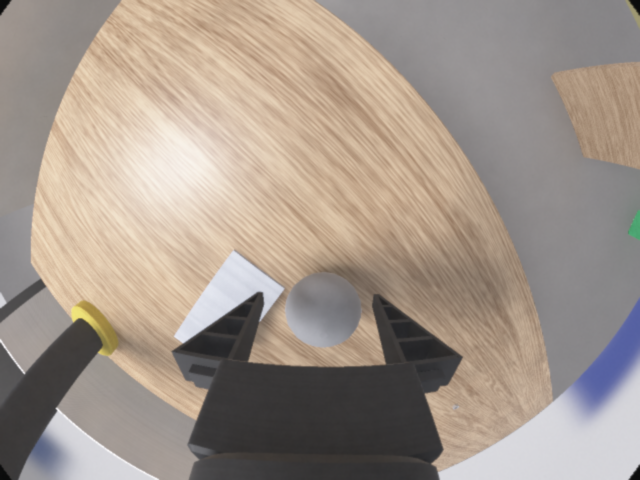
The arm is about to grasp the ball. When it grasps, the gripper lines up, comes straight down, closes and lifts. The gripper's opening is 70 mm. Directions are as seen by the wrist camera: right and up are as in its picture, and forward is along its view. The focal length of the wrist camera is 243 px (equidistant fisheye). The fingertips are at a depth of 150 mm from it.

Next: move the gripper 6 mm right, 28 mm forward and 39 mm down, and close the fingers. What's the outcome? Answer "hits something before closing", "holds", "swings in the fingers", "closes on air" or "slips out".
slips out

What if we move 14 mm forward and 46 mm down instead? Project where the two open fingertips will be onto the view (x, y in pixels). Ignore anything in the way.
(271, 353) and (365, 354)
